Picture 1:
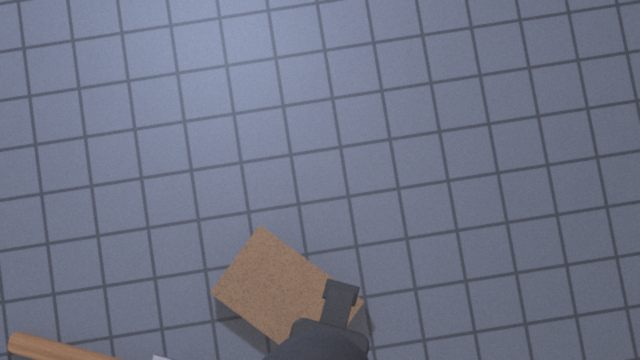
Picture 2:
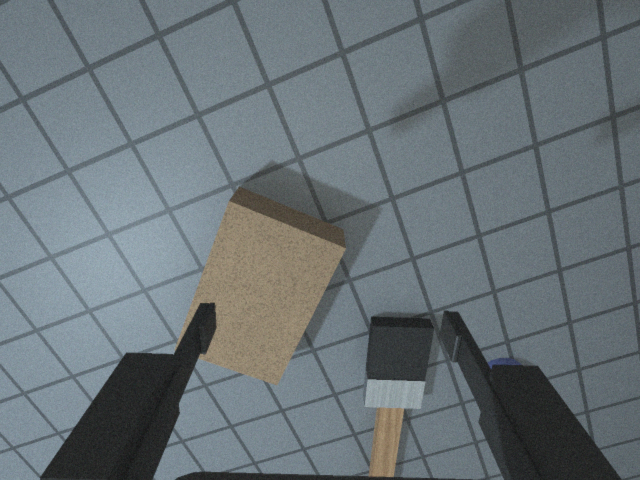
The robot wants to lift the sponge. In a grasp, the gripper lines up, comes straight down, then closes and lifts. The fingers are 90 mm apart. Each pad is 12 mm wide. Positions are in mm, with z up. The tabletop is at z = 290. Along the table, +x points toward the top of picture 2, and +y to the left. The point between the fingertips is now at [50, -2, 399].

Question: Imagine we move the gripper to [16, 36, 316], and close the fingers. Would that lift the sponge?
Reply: Yes
